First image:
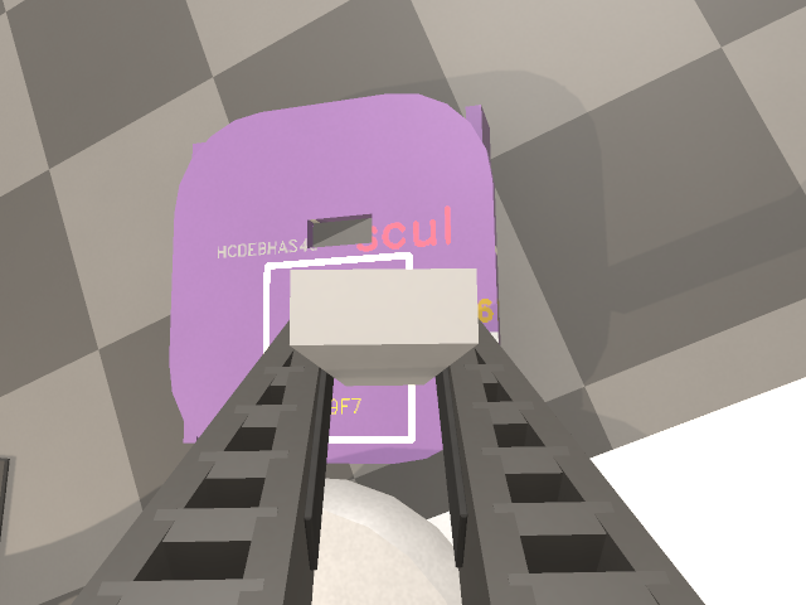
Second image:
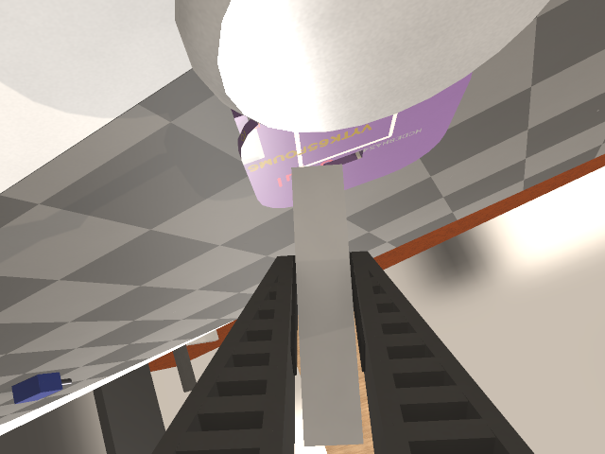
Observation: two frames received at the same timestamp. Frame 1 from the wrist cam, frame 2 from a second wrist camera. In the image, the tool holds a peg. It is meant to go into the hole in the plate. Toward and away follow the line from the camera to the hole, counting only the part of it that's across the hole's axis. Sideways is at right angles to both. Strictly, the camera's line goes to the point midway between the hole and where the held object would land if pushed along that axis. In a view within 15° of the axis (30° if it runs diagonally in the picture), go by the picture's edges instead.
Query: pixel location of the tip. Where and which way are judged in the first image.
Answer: (384, 369)
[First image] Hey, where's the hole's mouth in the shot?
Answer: (339, 231)
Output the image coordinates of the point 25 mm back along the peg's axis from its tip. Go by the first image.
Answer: (384, 356)
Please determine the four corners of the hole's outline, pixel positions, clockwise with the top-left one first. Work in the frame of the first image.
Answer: (307, 219), (372, 213), (372, 242), (307, 248)
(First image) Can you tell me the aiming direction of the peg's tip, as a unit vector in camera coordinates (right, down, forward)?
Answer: [-0.02, 0.16, 0.99]
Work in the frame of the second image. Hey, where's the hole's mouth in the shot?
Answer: (343, 160)
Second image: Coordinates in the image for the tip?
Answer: (317, 169)
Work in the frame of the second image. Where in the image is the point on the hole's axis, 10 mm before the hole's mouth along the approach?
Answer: (354, 188)
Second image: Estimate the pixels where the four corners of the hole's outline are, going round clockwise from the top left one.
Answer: (323, 164), (363, 149), (362, 157), (323, 171)
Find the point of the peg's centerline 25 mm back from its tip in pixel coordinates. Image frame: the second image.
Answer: (322, 265)
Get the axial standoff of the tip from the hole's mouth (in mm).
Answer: 11.5
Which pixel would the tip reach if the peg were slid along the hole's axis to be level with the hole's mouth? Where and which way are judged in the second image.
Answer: (301, 132)
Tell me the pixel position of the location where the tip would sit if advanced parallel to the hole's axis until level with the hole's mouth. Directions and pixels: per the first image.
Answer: (403, 372)
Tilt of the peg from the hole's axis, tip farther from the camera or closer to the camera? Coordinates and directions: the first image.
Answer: Farther
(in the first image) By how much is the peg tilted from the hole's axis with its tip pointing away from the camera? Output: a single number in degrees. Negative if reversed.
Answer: 15.0
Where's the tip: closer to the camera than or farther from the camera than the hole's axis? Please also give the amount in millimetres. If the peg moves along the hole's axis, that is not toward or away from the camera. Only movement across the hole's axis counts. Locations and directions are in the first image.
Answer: 23.2 mm closer
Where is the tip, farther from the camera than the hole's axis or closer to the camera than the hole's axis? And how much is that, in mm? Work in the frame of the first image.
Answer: 23.2 mm closer
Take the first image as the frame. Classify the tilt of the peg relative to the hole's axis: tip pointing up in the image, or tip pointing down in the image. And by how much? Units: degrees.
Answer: 8.4° down
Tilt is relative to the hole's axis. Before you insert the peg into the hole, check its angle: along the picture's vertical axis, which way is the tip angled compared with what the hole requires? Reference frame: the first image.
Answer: Down
